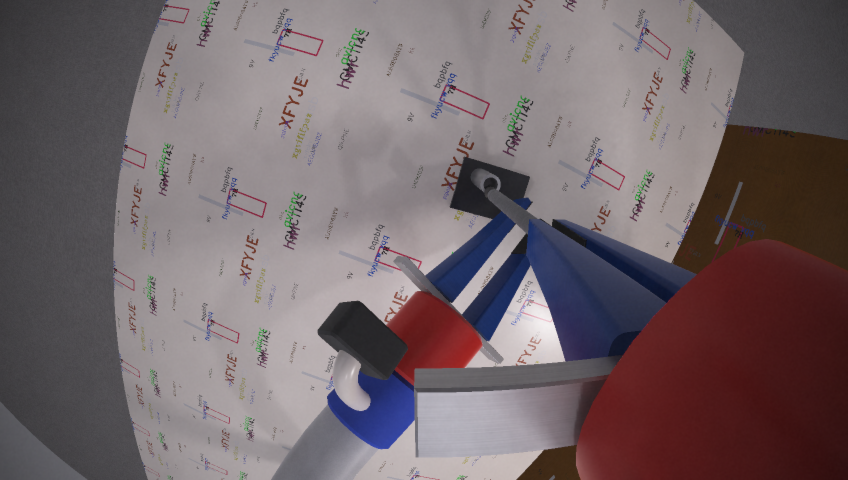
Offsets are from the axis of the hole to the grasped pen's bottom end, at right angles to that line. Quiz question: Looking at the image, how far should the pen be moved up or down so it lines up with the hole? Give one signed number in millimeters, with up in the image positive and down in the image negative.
+6.4 mm

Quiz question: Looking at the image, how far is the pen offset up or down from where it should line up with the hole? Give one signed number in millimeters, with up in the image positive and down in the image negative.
-6.4 mm

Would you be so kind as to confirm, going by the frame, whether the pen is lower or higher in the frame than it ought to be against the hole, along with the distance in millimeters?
Lower, 6.4 mm
